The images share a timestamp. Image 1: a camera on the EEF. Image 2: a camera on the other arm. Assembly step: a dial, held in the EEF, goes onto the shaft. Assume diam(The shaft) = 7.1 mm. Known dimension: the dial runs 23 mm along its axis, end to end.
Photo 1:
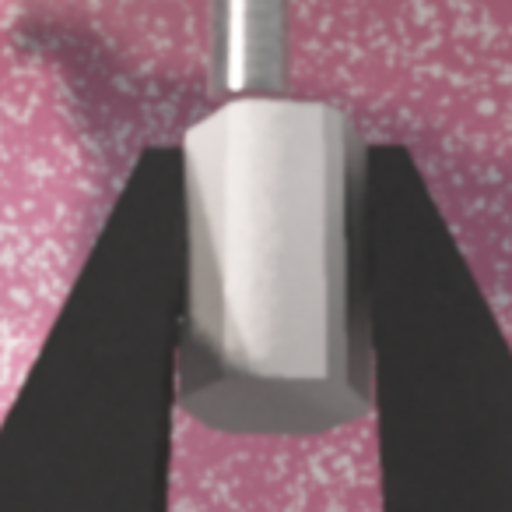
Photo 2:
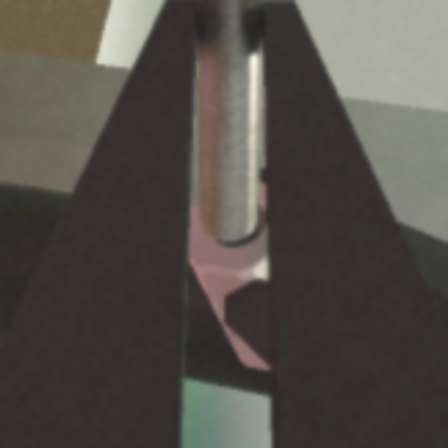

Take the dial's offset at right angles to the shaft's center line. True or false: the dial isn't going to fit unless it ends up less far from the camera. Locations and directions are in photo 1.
False

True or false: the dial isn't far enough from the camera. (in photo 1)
True

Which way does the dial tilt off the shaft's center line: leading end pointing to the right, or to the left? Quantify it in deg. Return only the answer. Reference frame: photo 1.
left, 0.7 degrees

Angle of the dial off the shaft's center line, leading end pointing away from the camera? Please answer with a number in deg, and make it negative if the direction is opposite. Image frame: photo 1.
16.7

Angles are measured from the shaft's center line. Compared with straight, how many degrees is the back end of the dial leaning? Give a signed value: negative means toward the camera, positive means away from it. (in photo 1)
-16.7°
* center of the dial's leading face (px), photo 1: (275, 139)
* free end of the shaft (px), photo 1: (248, 97)
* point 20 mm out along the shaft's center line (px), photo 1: (243, 333)
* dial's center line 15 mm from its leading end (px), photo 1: (275, 306)
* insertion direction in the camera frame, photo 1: [0.02, -0.99, 0.14]
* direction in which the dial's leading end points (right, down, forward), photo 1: [0.01, -0.91, 0.42]
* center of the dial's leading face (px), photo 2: (238, 223)
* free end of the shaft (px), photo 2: (228, 218)
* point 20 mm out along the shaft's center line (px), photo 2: (227, 314)
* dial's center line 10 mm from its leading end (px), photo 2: (259, 270)
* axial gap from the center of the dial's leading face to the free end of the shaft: 3.9 mm
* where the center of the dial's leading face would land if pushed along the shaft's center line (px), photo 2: (238, 203)
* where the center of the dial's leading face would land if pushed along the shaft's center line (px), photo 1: (276, 94)

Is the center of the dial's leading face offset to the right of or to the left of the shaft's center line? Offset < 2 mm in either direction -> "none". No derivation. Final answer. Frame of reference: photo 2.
none

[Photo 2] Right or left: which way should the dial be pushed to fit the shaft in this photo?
It should be pushed to the left.
